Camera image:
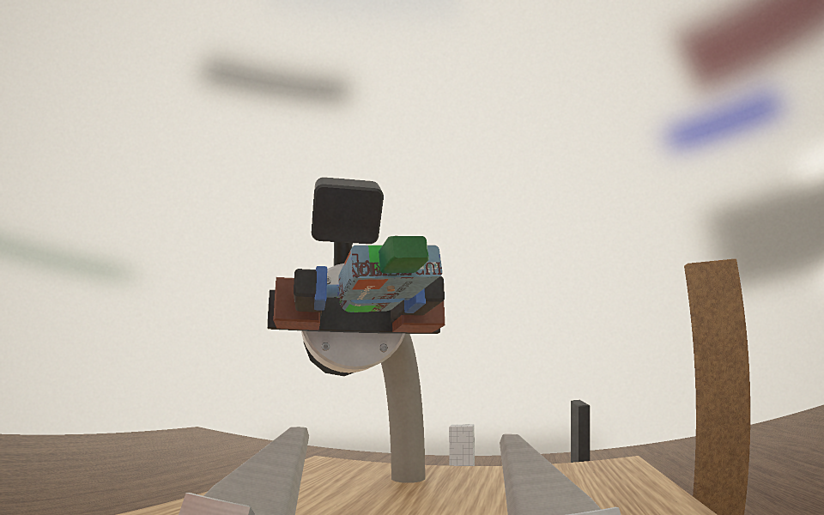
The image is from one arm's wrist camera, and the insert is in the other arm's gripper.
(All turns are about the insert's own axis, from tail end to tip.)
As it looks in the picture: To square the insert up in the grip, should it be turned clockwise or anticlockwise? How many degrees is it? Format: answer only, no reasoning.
5 deg clockwise
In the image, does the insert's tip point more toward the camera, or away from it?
toward
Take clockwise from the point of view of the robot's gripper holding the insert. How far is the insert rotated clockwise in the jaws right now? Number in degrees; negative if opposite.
5
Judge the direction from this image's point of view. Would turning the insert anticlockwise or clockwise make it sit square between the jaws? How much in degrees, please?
5 deg clockwise
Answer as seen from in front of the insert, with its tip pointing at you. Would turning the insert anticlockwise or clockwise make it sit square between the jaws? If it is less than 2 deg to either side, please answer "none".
clockwise
